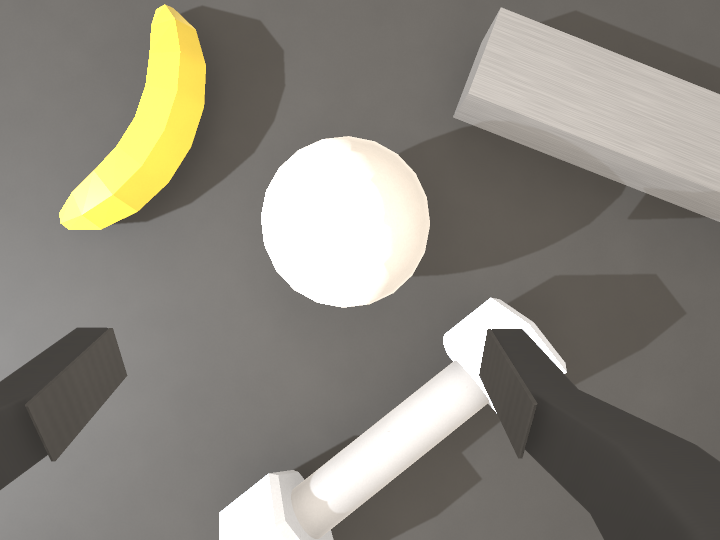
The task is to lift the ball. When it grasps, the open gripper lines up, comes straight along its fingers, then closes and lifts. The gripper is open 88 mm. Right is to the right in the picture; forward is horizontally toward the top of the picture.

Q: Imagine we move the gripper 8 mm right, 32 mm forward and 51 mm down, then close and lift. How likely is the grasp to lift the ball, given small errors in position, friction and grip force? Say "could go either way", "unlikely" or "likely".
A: could go either way
